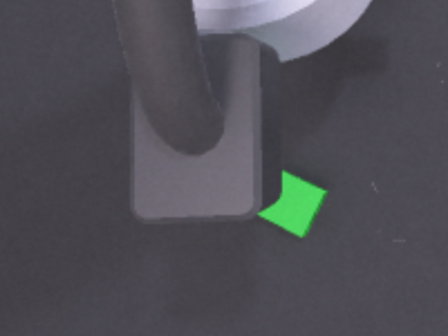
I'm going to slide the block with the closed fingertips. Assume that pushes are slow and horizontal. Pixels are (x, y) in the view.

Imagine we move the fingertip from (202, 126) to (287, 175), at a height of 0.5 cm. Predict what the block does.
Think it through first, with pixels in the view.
In the view, it goes mostly right.
The center of mass is at (292, 202).
The push's line passes above the center of mass.
Pushing right, above the center of mass, turns it clockwise.
Answer: It slides, and turns clockwise by about 55° (seen from above).
